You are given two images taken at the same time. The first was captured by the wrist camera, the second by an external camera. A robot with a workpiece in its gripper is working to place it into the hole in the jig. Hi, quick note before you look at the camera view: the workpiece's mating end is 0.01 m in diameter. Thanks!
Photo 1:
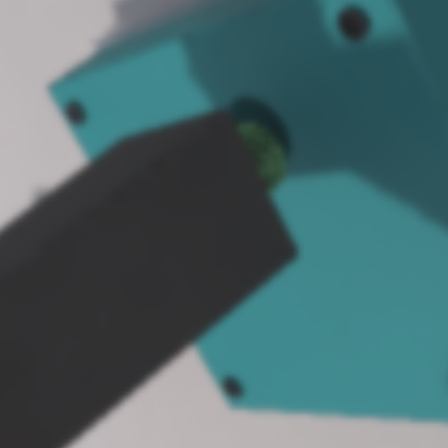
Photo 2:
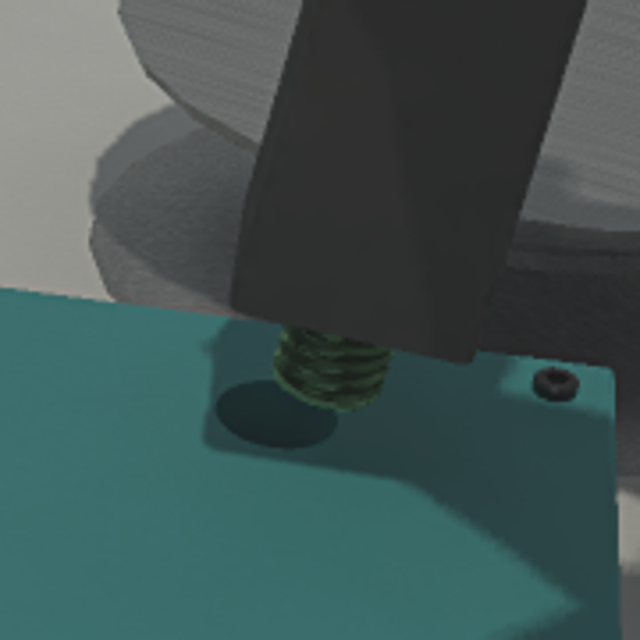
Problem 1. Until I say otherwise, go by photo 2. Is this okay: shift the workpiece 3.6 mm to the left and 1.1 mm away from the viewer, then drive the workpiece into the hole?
No. Tilt the workpiece's back end 6° to the left, pivoting on its tip. Then make that move, and guide it straight in.
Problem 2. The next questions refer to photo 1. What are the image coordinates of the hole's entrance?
[258, 132]
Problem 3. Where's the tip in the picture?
[256, 155]
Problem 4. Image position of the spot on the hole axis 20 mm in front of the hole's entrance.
[153, 212]
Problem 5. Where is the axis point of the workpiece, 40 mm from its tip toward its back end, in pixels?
[45, 321]
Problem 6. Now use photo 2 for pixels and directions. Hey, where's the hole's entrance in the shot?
[276, 414]
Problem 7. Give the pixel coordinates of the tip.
[324, 381]
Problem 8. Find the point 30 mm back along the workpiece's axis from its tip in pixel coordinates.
[418, 73]
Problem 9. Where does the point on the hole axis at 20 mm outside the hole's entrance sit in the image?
[311, 216]
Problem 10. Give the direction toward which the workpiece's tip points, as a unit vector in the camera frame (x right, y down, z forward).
[-0.15, 0.76, 0.63]
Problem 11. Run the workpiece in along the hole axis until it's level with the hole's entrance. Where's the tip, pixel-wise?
[316, 428]
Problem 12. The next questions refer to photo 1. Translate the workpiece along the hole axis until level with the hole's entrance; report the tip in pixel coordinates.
[280, 136]
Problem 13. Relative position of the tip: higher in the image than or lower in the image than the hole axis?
Lower
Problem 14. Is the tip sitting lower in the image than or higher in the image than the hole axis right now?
Lower
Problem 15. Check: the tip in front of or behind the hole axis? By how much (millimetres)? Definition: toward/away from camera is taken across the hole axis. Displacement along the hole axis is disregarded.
In front, 3.0 mm
